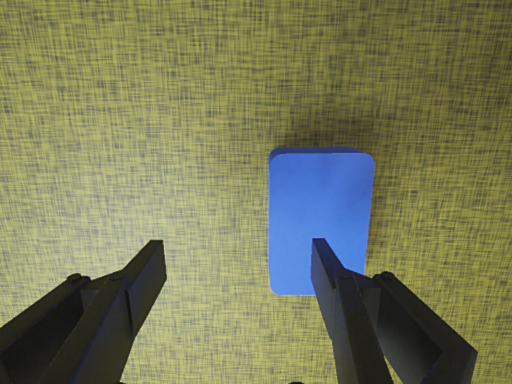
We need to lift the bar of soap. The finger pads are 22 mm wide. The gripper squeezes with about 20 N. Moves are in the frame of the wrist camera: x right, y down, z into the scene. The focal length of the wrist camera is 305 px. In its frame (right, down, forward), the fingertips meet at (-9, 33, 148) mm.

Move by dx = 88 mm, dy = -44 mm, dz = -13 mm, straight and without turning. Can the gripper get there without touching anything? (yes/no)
yes

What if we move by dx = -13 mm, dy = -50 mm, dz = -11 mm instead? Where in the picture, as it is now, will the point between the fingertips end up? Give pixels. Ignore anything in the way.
(207, 154)

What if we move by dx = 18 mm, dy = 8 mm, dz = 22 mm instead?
(272, 264)

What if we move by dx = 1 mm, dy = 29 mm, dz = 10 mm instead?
(241, 310)
